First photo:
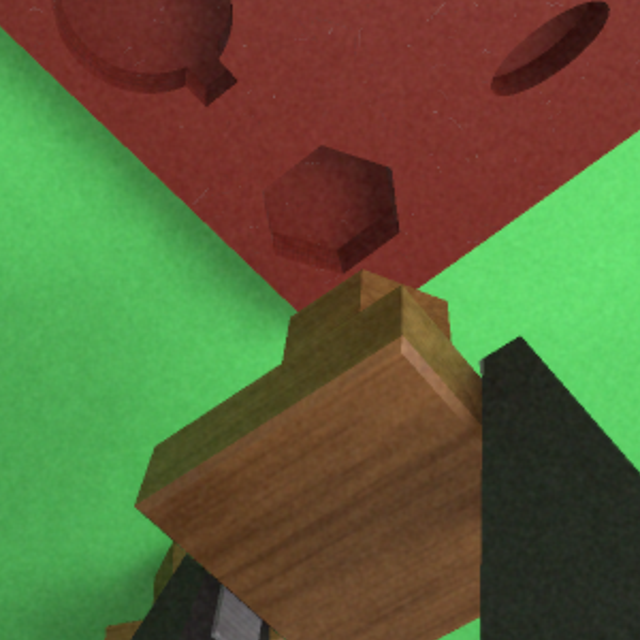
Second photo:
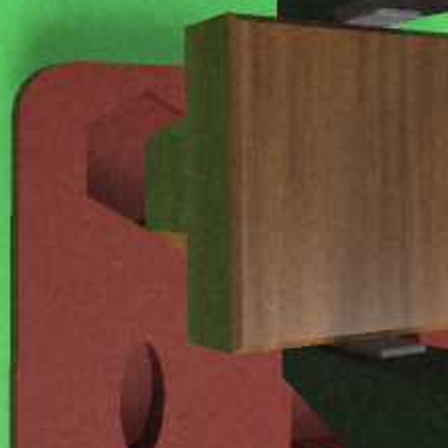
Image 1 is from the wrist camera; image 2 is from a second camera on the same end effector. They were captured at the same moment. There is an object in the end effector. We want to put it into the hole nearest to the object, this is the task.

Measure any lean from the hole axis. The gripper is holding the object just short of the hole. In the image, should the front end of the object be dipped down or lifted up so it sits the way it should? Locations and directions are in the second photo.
up

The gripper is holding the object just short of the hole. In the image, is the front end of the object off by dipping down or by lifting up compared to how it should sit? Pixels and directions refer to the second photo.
down

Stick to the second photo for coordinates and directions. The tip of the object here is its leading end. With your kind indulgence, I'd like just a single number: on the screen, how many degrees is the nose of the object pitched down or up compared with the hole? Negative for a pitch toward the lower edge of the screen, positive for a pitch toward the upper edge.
-7°

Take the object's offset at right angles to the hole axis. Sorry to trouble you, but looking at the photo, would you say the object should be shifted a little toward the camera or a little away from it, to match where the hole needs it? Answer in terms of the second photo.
away

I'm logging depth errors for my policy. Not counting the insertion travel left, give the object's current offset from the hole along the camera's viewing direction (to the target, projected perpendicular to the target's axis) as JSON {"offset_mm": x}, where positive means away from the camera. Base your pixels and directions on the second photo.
{"offset_mm": -1}

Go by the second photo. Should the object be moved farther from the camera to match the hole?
Yes

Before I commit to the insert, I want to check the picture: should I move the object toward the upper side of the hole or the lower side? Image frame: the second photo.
Move it toward the upper side in the picture.

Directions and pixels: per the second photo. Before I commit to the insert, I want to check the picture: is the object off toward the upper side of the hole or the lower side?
It's off toward the lower side in the picture.

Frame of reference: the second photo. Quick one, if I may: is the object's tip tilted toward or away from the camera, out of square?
Toward

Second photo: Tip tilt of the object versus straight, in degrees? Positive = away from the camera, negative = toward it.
-7°
